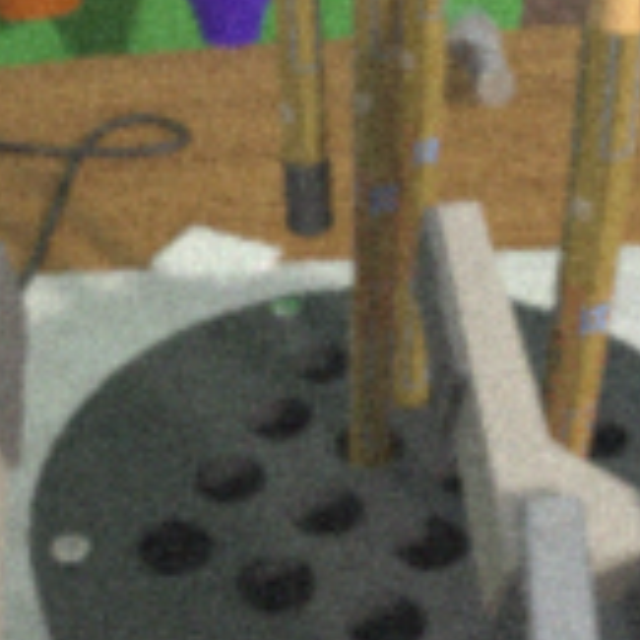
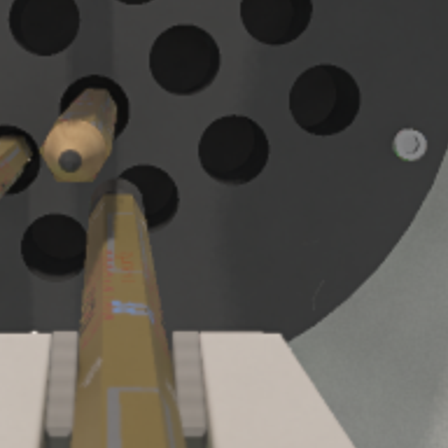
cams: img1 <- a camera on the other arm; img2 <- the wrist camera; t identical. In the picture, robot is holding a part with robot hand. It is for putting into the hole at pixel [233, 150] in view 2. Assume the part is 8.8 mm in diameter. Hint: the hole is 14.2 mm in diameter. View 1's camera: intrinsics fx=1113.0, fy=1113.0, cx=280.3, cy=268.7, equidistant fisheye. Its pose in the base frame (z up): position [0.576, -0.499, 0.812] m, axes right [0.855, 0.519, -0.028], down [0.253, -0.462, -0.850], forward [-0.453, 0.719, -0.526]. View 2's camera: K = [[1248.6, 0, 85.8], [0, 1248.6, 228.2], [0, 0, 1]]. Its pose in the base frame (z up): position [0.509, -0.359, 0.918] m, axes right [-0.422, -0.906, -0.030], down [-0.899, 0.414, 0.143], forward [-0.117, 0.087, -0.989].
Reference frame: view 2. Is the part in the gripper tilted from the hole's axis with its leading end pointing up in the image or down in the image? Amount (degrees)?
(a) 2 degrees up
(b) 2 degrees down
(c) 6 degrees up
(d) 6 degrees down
a

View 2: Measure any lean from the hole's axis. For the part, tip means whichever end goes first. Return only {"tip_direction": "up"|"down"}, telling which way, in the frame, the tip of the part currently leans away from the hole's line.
{"tip_direction": "up"}

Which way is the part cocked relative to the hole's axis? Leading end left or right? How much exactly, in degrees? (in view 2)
1 degree left

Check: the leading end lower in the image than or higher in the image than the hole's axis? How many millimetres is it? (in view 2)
5.3 mm lower

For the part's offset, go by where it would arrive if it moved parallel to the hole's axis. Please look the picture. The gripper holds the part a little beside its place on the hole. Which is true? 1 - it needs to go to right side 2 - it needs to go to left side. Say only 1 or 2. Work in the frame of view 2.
1

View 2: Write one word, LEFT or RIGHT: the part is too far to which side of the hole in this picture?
LEFT

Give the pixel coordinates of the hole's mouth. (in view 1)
(230, 478)

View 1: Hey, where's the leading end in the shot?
(310, 229)

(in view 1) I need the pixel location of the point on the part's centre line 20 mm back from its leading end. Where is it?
(304, 128)

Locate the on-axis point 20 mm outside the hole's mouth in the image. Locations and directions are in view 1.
(223, 397)

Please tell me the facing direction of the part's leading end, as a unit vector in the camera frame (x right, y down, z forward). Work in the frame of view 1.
[0.06, 0.86, 0.50]

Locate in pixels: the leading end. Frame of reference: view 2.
(116, 203)

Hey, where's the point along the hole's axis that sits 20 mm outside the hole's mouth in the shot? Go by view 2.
(243, 159)

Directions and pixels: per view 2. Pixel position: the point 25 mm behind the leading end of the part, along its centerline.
(117, 231)

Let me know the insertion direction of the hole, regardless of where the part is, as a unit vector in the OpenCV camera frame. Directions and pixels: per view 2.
[0.03, -0.14, 0.99]

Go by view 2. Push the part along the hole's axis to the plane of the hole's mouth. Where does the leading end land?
(117, 176)

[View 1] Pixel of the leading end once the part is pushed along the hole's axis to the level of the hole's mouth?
(313, 419)

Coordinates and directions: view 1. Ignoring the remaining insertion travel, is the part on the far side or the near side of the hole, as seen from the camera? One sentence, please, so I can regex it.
It is on the far side.

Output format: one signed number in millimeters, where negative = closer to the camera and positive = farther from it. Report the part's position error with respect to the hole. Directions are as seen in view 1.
16.8

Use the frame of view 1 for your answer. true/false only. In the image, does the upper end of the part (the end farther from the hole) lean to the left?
true
